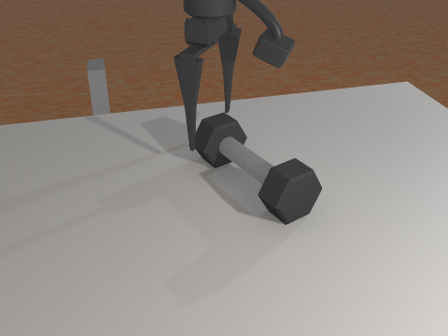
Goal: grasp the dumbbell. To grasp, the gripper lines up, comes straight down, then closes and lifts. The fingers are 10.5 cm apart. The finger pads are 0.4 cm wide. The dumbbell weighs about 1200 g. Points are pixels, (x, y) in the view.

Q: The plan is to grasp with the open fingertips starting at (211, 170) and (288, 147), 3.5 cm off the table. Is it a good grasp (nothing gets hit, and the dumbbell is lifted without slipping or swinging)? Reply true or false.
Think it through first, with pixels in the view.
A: Way in: clear.
The fingers overlap it by 0.5 cm from their tips.
They meet a corner or a slope.
That's too steep for friction to hold.
Answer: false
